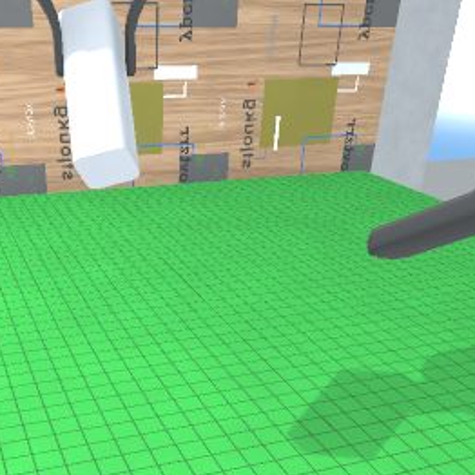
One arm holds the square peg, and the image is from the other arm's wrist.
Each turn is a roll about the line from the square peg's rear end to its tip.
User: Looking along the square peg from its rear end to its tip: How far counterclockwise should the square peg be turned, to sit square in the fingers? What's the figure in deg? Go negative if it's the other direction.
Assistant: 22
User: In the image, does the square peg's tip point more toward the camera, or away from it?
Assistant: toward
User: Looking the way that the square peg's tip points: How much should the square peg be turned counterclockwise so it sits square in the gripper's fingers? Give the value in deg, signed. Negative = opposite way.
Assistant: 22
